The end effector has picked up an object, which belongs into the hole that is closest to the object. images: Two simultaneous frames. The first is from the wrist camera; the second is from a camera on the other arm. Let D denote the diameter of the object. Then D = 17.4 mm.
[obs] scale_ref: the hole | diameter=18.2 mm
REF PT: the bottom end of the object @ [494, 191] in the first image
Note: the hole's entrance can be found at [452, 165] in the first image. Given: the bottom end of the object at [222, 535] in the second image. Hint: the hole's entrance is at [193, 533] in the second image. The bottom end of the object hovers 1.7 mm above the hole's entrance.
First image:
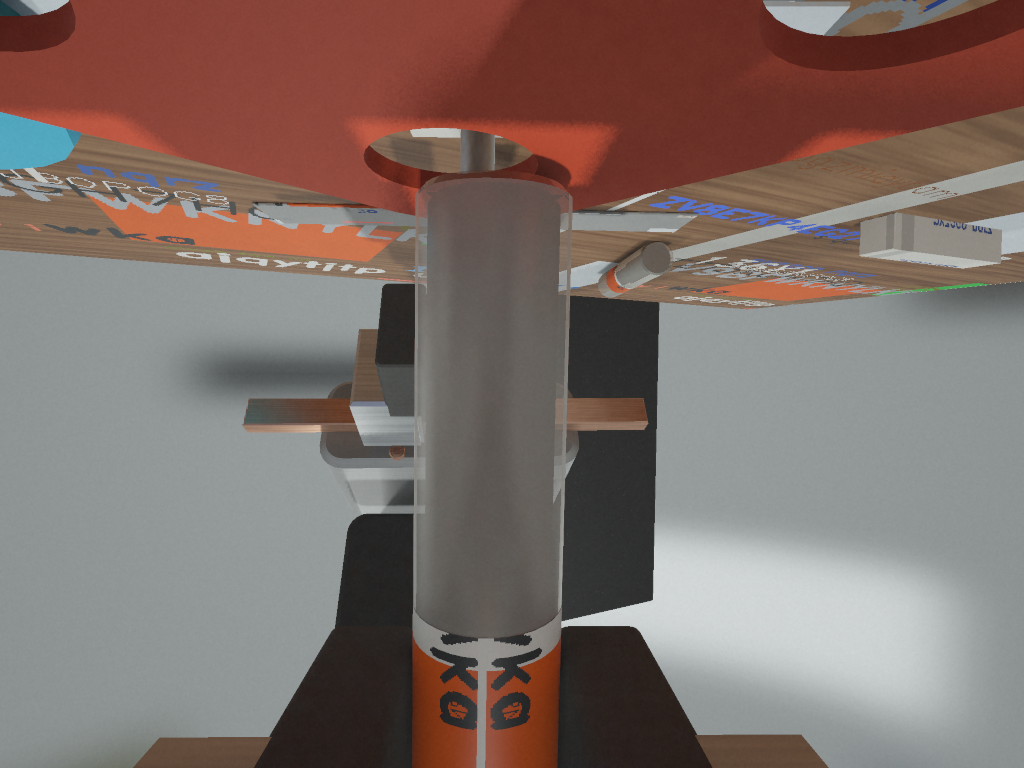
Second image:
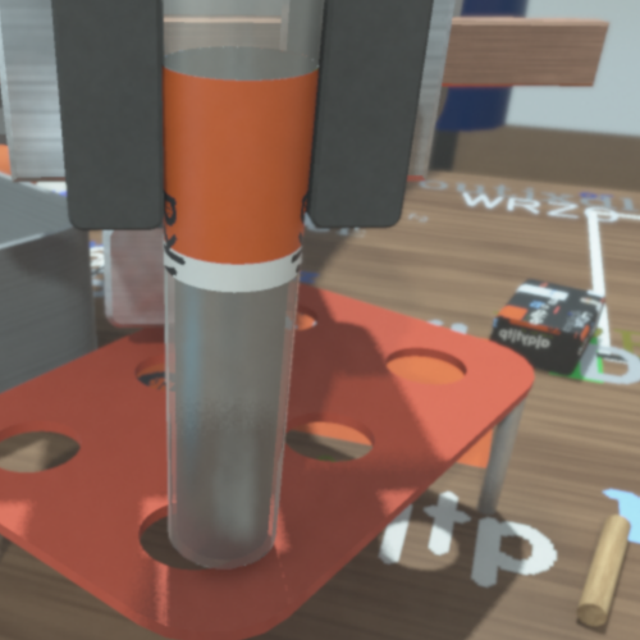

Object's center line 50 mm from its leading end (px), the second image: [233, 237]
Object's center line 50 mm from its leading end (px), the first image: [487, 623]
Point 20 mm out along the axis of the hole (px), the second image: [194, 430]
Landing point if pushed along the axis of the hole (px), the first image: [494, 175]
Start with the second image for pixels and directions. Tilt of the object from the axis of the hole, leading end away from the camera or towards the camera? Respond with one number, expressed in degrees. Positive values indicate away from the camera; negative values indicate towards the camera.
+3
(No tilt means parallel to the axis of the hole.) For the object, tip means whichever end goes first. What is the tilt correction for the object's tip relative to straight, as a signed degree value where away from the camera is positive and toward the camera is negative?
-3°
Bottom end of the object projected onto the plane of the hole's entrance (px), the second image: [221, 543]
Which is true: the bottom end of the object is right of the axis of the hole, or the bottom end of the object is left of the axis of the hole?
Right
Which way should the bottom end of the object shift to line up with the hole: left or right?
Left
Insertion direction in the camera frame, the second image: [-0.02, 0.83, 0.56]
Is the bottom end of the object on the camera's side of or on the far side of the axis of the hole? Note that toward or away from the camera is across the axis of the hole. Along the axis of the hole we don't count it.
Camera's side
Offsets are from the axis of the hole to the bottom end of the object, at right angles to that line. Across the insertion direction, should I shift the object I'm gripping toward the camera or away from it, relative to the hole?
I should shift it away from the camera.
